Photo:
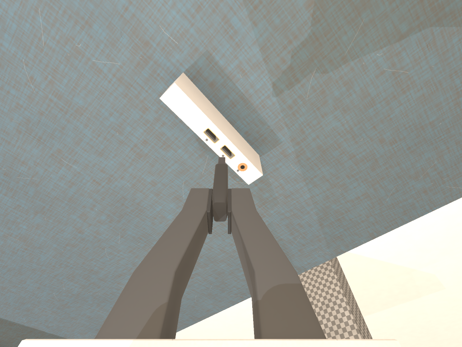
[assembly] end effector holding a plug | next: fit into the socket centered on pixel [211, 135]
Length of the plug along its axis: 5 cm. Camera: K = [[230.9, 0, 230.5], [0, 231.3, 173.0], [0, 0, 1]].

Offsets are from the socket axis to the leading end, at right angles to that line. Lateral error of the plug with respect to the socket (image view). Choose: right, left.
Right
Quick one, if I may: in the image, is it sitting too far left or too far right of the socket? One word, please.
right
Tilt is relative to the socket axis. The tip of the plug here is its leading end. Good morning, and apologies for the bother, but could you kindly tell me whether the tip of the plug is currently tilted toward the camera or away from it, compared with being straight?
Away
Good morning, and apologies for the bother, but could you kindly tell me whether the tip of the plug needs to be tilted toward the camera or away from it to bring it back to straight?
Toward
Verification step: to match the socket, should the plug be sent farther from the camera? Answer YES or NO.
NO
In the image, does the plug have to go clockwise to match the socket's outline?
No.
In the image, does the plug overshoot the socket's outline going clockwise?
Yes.
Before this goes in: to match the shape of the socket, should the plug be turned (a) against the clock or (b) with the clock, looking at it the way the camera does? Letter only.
a
